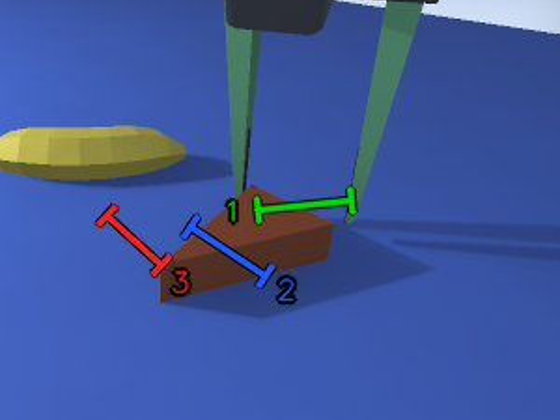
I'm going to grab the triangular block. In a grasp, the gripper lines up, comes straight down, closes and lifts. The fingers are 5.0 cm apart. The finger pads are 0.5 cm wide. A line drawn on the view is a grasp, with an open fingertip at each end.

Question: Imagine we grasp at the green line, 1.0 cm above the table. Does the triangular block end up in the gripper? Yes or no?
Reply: No
